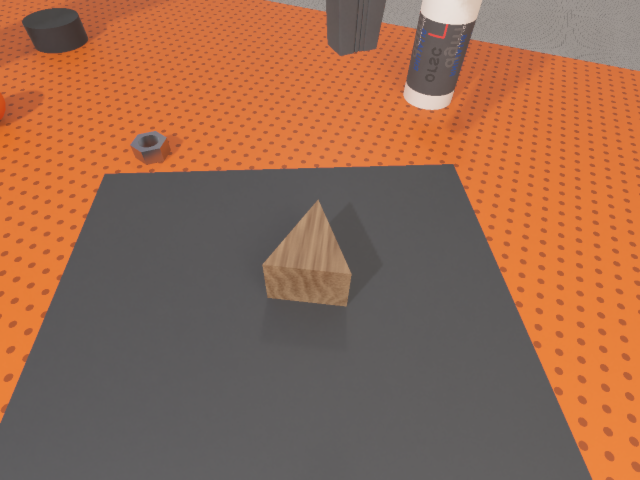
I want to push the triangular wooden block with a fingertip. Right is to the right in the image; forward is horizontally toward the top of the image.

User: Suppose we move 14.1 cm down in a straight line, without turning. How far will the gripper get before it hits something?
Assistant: About 10.9 cm
